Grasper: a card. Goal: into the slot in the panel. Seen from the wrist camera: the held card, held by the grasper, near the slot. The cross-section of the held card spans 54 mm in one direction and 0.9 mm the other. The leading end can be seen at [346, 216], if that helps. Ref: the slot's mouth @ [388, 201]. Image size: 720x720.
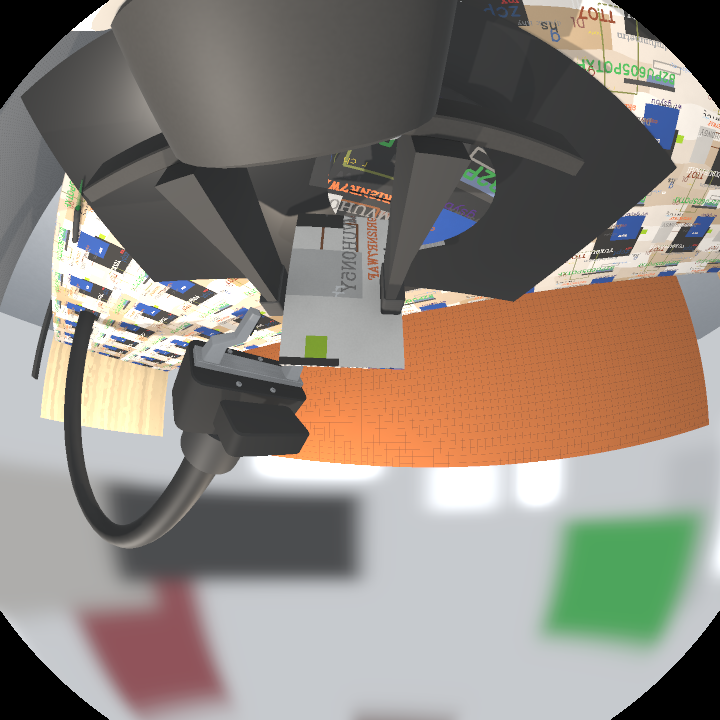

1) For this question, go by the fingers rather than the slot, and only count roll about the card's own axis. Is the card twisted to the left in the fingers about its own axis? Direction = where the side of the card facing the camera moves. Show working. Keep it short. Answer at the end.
Across its leading end, its midline runs from [300, 213] to [391, 221]
Square in the fingers, that would run from [301, 218] to [392, 216]
So it's rolled about 8° to the right
So: no
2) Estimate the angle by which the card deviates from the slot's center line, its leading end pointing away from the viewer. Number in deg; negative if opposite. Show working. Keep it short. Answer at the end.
If it were straight, the card would be seen about 45° from end-on
It's seen about 45° from end-on
Its rear end leans 45 - 45 = 0°
So: 0
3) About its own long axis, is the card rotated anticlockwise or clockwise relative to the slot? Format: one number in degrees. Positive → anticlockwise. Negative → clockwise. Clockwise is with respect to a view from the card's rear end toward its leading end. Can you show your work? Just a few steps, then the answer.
Across its leading end, its midline runs from [300, 213] to [391, 221]
Matched to the slot, that would run from [301, 207] to [389, 226]
So it's rolled about 10° anticlockwise
So: 10
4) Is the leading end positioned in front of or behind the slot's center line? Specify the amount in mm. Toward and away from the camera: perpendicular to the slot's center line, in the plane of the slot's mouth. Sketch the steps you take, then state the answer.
Leading end at [346, 216], slot at [388, 201]
Gap along the axis ≈ 27.0 mm
Pushed straight in, it lands at [348, 187]
Its miss has a component of 15.0 px toward the viewer
Scale that way ≈ 1.14 px/mm
Offset = 15.0 / 1.14 = 13.2 mm
So: in front, 13.2 mm
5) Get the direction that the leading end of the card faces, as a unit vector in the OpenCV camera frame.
[0.00, -0.97, 0.26]
